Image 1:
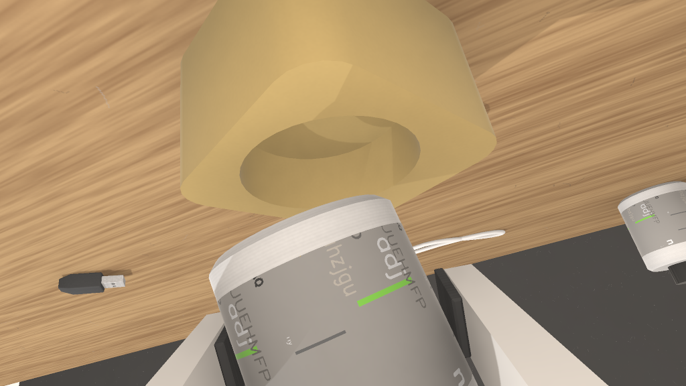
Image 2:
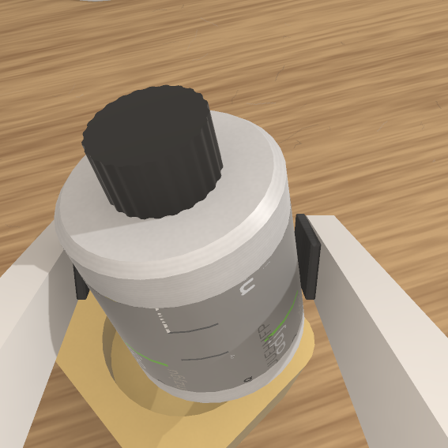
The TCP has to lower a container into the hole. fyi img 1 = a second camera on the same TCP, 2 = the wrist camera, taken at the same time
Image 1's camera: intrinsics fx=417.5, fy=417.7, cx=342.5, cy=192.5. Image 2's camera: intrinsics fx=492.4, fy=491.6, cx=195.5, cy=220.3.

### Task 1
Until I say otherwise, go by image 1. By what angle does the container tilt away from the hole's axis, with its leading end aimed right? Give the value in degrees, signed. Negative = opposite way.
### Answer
-14.1

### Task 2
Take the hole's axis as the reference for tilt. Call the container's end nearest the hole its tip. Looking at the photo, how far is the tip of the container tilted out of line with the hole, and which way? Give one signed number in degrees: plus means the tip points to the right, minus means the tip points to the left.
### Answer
-14.1°

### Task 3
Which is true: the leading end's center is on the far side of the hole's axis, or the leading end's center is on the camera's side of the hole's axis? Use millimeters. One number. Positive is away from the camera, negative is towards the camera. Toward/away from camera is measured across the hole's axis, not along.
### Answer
-1.6

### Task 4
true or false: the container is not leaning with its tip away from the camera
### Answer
true

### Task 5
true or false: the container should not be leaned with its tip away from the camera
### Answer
false
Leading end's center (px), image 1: x=300, y=233
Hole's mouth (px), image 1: x=331, y=170
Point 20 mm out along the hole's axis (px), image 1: x=344, y=244
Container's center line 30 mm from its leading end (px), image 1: x=352, y=359
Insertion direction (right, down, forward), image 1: [-0.16, -0.89, 0.42]
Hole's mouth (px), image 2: x=181, y=332
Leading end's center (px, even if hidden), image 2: x=217, y=321
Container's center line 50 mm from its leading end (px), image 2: x=165, y=180
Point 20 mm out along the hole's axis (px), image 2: x=179, y=306
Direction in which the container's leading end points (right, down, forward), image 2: [0.22, 0.67, 0.71]
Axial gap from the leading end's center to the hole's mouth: 16.3 mm
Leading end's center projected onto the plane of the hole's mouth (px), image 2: x=214, y=341
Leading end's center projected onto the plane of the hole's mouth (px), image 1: x=293, y=173
